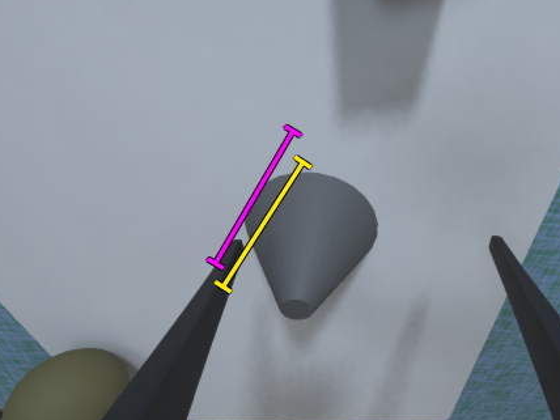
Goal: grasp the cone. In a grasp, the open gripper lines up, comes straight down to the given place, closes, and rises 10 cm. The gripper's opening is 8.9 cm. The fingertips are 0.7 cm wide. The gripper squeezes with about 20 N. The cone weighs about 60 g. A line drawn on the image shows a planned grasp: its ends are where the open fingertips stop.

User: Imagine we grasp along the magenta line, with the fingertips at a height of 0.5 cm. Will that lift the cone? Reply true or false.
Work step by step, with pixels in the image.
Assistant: Open fingertips: (215, 263) and (292, 131)
Way in: clear.
The fingers overlap it by 0.4 cm from their tips.
They only catch its edge, so the first finger pushes it aside.
Answer: false
